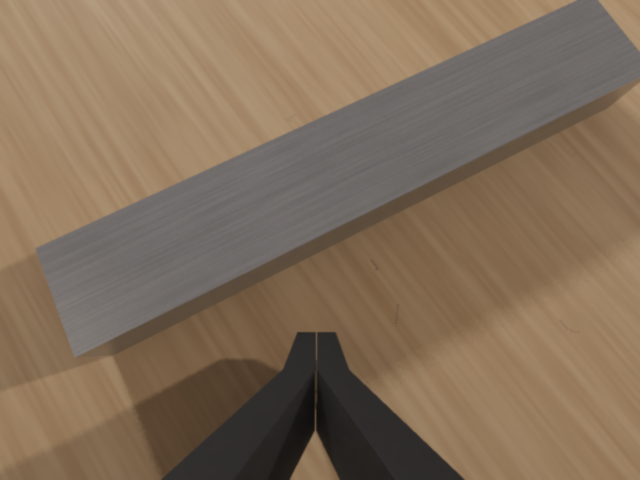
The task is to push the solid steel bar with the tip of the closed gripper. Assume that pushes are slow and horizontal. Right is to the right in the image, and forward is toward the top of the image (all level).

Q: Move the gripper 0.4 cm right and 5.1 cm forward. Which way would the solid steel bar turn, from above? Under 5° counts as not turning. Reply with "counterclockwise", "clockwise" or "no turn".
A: clockwise

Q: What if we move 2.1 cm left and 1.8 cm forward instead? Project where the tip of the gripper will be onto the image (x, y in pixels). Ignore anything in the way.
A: [229, 283]

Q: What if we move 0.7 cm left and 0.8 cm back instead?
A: [287, 394]
